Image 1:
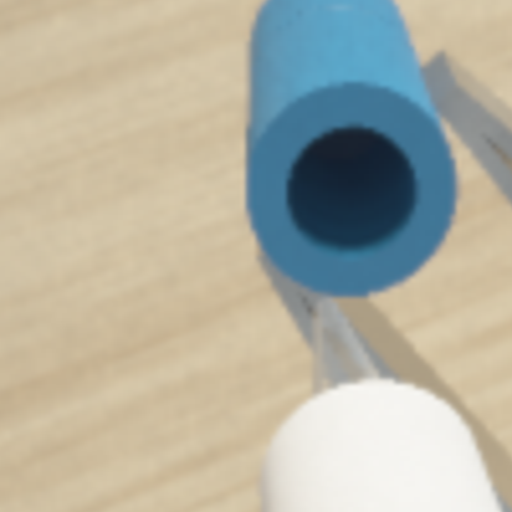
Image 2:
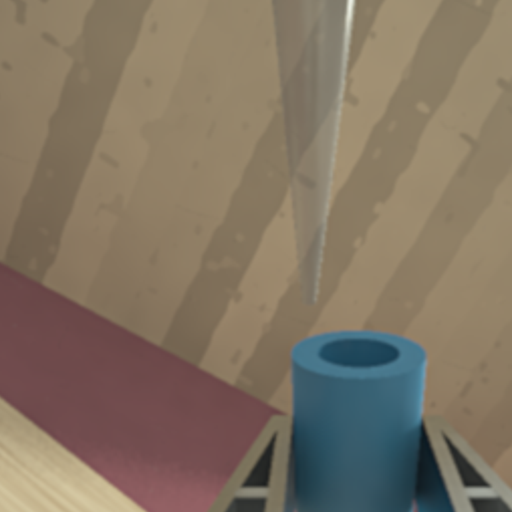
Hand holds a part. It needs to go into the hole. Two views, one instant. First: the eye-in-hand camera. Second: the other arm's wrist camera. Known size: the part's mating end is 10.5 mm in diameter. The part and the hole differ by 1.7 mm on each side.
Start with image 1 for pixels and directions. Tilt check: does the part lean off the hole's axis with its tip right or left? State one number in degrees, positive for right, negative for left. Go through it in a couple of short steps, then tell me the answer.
Tip at (326, 307)
30 mm back along its center line: (356, 430)
If it were straight, that would be at (337, 421)
The difference has a component of 18.1 px right
At about 11.24 px/mm, that's 18.1 / 11.24 = 1.6 mm
Its back end leans asin(1.6 / 30) = 3° that way, so its tip points left
Answer: -3
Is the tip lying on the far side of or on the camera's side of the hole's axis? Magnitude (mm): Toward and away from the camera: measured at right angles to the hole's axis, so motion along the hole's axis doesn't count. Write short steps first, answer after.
Image 1: tip at (326, 307), hole at (351, 193)
Image 2: tip at (308, 302), hole at (358, 352)
Let g be the gap along the axis, d the offset away from image 1's camera, and s the offset to the right in image 1
s ≈ -4.1 mm
In image 1 it looks 10.7 mm out along the axis: 0.27 g + 0.96 d + 0.04 s = 10.7
In image 2 it looks 7.3 mm out along the axis: 0.94 g - 0.3 d - 0.17 s = 7.3
Solving: g = 9.8 mm, d = 8.6 mm
Answer: 8.6 mm to the far side
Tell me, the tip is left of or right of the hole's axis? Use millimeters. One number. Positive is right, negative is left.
-4.1
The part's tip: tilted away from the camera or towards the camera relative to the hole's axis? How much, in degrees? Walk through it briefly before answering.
If it were straight, the part would be seen about 19° from end-on
It's seen about 22° from end-on
Its back end leans 22 - 19 = 3° away from the camera, so its tip points towards the camera
Answer: 3° towards
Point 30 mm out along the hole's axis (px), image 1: (366, 286)
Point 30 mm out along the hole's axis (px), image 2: (364, 154)
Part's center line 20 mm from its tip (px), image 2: (310, 161)
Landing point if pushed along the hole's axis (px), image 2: (309, 363)
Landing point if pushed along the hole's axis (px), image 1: (323, 277)
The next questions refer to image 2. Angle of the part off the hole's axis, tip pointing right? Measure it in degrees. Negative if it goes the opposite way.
-1
